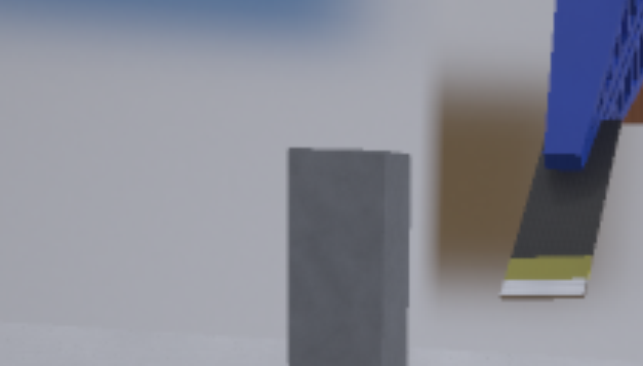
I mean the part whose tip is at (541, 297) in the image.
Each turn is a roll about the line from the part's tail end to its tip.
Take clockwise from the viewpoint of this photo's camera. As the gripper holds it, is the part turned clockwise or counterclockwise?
Counterclockwise

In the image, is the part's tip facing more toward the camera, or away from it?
Toward

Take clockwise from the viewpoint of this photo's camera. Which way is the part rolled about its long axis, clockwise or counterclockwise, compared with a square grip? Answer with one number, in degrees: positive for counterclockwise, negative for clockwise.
7

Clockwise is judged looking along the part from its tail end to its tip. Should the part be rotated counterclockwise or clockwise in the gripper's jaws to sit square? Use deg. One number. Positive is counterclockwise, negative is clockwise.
7
